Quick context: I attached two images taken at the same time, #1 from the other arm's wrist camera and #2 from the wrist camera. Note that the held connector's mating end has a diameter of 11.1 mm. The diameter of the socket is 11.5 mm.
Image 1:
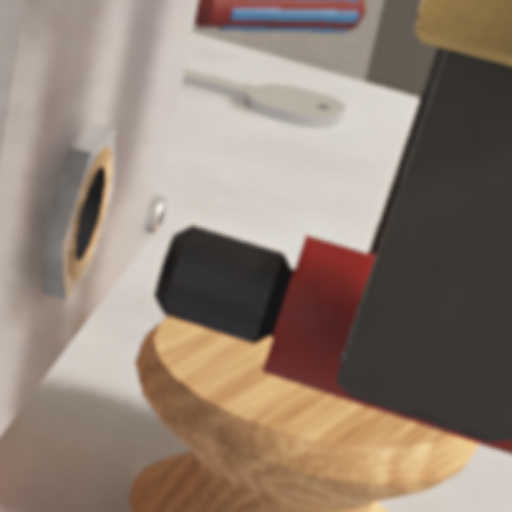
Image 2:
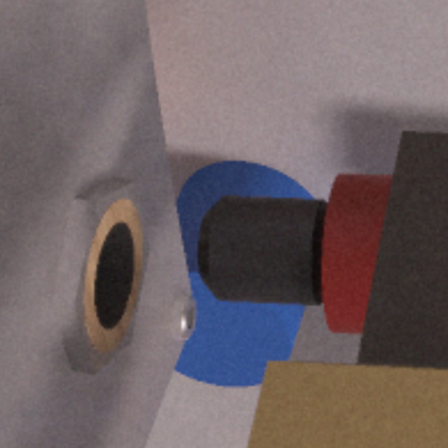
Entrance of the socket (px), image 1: [90, 213]
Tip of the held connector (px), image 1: [164, 265]
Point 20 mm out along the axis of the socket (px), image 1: [261, 257]
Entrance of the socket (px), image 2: [114, 275]
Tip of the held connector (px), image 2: [207, 247]
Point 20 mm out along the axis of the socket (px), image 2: [294, 301]
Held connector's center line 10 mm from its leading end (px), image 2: [299, 251]
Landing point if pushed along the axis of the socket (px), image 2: [126, 236]
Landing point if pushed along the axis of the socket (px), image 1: [87, 245]
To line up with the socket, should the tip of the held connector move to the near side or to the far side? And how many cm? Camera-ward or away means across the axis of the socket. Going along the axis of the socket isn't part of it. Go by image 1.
0.3 cm to the near side
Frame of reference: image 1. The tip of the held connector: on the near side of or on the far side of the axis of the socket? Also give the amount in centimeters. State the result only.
0.3 cm to the far side
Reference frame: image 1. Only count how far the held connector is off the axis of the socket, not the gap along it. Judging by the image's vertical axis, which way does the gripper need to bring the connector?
Up
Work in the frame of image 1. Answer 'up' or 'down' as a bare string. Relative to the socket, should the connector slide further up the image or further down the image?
up
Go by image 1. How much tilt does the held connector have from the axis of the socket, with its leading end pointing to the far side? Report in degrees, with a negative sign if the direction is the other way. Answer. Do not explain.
-4
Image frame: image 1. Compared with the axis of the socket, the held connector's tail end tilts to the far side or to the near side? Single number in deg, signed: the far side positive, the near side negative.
4
